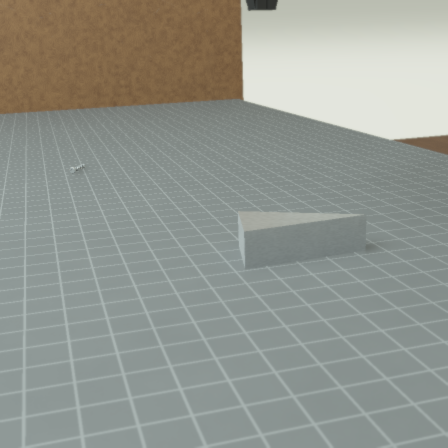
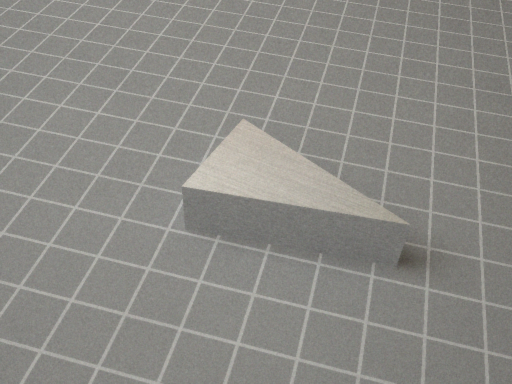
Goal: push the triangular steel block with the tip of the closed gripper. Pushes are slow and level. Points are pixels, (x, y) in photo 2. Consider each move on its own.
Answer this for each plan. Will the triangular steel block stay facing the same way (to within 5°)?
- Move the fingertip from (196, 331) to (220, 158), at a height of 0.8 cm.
No.
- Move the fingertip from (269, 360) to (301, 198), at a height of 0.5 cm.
No.
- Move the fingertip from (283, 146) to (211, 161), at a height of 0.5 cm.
No.
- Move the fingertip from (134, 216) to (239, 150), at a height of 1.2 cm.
No.
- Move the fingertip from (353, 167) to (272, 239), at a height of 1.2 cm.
No.
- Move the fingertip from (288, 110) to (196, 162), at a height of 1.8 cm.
No.
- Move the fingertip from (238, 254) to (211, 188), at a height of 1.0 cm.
No.
